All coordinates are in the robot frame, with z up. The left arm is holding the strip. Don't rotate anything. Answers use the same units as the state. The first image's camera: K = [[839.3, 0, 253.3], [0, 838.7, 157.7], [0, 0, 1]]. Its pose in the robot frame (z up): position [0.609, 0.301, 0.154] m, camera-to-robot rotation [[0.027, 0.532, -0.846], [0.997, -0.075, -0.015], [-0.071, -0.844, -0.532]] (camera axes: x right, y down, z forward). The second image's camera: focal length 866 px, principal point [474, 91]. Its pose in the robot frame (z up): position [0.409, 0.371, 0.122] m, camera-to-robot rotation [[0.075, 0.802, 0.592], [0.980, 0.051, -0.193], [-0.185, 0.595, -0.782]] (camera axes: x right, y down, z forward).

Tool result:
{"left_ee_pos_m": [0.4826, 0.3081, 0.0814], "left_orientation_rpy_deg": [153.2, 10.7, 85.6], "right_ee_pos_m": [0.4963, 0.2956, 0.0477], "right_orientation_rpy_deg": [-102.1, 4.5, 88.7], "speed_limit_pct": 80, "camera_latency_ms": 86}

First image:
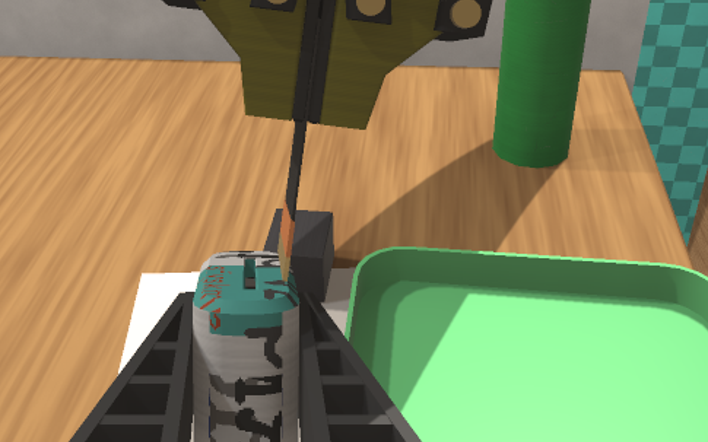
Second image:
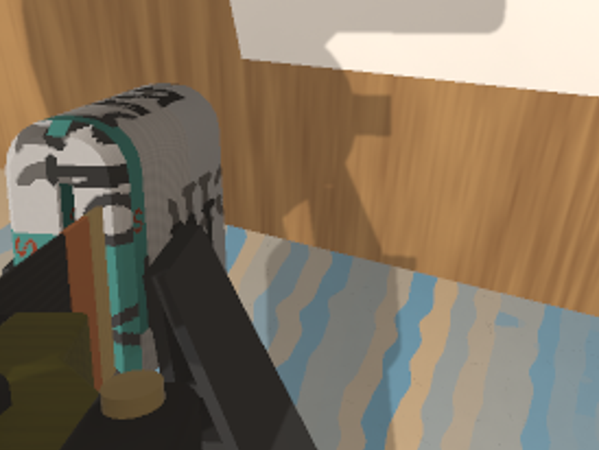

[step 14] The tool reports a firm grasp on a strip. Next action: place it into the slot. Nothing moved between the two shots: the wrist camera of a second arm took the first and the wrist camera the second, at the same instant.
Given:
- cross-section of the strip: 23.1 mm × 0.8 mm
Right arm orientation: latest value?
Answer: [-102.1, 4.5, 88.7]
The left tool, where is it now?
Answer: [0.4826, 0.3081, 0.0814]
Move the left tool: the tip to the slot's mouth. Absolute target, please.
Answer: [0.4818, 0.3024, 0.0796]
